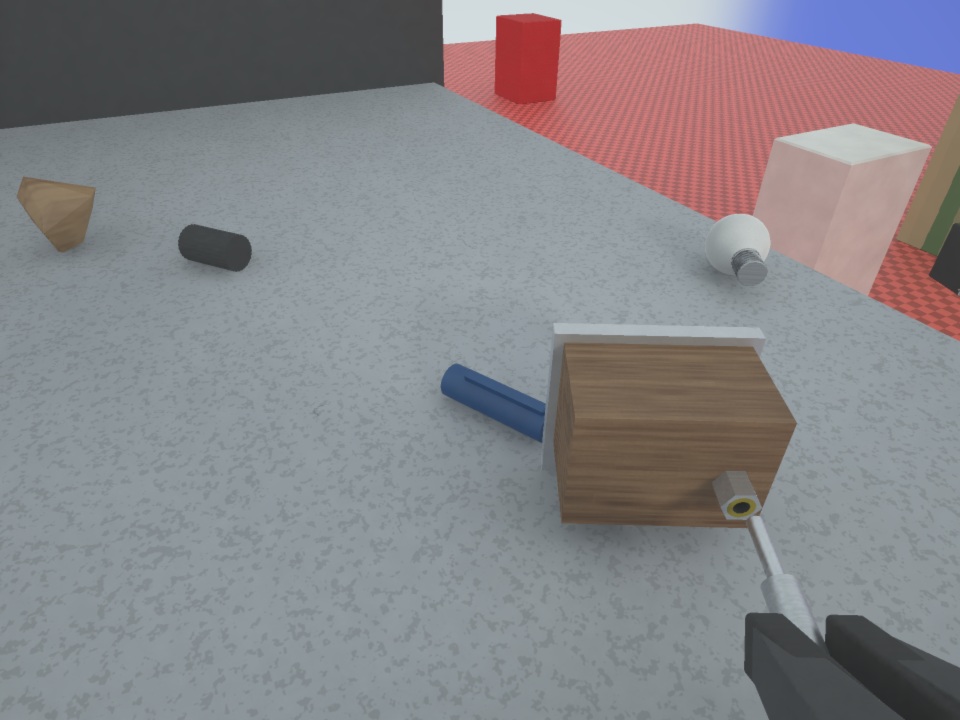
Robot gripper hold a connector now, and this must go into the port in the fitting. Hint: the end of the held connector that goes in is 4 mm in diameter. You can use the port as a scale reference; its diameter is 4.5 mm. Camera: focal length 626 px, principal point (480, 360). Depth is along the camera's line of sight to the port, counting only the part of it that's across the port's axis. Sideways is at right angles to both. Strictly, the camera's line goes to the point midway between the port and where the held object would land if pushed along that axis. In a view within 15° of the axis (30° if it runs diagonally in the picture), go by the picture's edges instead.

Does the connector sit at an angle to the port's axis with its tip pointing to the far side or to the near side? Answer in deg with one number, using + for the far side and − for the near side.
-1
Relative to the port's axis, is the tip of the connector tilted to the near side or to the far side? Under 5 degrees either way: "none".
none
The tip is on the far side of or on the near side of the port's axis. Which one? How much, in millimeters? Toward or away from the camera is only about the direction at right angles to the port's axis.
near side, 3.2 mm
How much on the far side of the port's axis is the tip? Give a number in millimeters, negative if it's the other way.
-3.2
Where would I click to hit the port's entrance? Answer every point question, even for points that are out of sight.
(741, 507)
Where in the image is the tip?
(753, 519)
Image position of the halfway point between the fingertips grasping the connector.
(803, 644)
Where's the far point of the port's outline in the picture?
(743, 512)
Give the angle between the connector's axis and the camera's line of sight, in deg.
54 degrees
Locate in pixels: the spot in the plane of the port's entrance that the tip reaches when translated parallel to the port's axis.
(744, 498)
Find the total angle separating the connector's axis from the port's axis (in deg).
1 degree
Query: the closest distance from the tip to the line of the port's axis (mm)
3.6 mm
